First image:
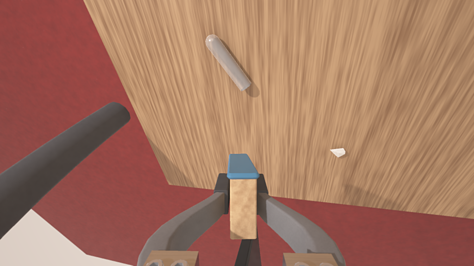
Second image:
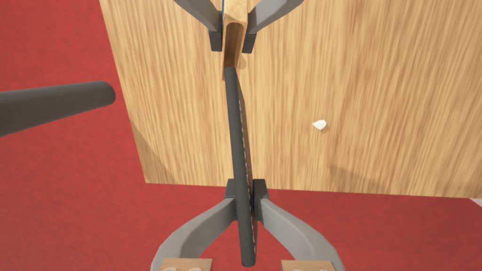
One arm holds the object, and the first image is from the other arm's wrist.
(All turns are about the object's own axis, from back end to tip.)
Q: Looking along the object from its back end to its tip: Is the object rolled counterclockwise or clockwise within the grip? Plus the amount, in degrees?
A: Counterclockwise, 4.5 deg

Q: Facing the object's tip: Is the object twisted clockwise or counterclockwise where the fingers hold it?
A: Clockwise

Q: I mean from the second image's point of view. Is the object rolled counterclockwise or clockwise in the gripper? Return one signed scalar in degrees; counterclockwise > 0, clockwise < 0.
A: 4.5
